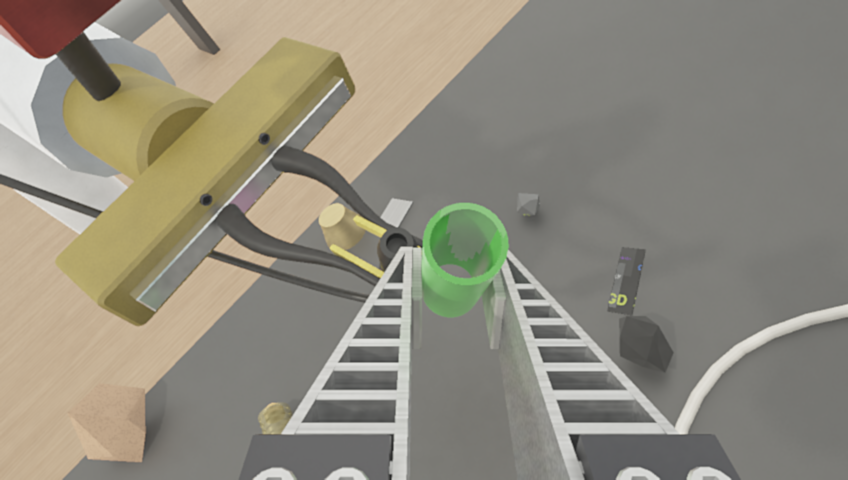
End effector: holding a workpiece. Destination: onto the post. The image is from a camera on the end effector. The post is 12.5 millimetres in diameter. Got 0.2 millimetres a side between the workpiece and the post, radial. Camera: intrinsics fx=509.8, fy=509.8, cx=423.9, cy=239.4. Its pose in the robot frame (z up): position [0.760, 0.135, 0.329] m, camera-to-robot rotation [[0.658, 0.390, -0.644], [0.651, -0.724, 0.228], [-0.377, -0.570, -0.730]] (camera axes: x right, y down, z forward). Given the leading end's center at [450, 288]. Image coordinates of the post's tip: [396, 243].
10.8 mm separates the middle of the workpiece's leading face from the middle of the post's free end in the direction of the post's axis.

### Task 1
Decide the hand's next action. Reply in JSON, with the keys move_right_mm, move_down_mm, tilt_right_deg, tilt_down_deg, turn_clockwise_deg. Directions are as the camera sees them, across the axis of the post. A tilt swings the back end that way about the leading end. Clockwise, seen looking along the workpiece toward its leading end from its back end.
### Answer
{"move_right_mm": -14.6, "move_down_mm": -15.4, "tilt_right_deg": 0, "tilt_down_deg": -1, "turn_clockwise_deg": 0}

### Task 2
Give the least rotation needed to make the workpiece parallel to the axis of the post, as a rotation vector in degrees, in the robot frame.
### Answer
[-1, -1, 0]

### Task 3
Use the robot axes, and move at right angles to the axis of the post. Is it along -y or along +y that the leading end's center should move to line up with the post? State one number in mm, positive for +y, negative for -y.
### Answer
2.2

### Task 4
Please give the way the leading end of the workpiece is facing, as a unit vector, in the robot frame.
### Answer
[-0.52, 0.01, -0.85]
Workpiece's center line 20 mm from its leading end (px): [455, 271]
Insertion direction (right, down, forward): [-0.01, 0.29, 0.96]
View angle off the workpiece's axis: 11°
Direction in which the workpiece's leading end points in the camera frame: [-0.01, 0.28, 0.96]
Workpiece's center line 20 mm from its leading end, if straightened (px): [455, 270]
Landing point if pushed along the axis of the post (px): [447, 296]
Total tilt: 1°
